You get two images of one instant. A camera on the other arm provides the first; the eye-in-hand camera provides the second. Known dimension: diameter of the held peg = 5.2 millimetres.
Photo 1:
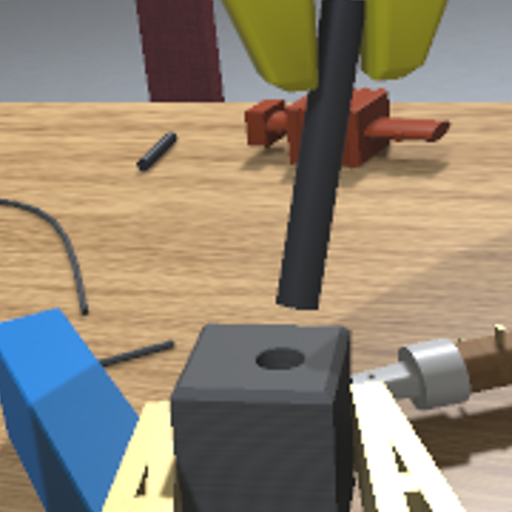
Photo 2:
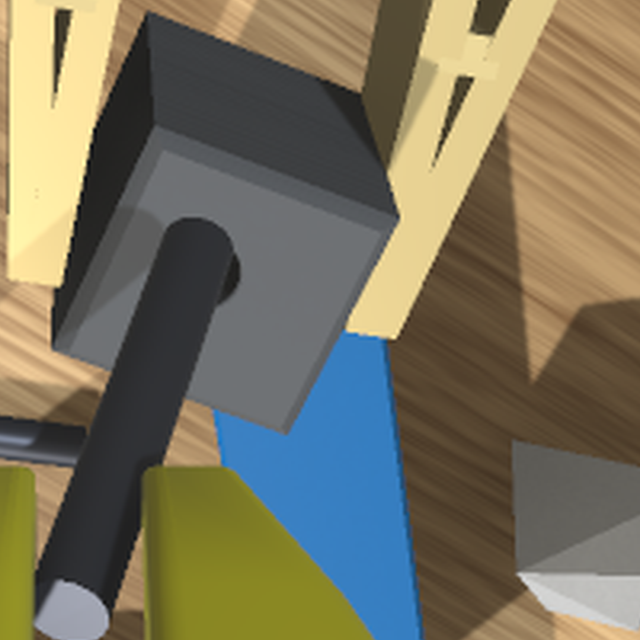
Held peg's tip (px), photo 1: (296, 305)
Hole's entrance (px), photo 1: (280, 358)
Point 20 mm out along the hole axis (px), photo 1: (271, 213)
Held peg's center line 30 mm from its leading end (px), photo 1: (336, 53)
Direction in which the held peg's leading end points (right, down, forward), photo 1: [-0.14, 0.97, 0.21]
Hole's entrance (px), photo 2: (199, 273)
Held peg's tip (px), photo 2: (197, 246)
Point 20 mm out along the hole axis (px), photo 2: (212, 404)
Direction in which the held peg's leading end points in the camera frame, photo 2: [0.25, -0.57, 0.78]
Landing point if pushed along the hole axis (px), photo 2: (191, 183)
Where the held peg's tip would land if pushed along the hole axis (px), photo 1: (300, 383)

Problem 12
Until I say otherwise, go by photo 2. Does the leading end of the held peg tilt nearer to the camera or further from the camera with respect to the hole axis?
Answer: Nearer

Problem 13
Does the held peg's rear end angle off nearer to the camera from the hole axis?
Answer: No

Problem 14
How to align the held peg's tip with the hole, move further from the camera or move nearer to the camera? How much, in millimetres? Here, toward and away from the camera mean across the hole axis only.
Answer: Further, 8 mm

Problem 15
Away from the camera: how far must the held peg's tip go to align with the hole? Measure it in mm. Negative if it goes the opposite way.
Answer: 8

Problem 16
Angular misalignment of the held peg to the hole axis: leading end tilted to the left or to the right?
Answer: Right

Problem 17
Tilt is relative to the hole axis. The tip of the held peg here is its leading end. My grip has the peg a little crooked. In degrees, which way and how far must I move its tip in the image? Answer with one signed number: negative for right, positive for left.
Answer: 16°

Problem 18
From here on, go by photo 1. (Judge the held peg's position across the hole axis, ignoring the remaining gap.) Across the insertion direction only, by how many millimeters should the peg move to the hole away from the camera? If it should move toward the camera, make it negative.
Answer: +7 mm

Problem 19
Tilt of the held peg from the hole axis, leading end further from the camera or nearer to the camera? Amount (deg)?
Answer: Nearer, 15°

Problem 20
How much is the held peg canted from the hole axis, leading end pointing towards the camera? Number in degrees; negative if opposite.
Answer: 15
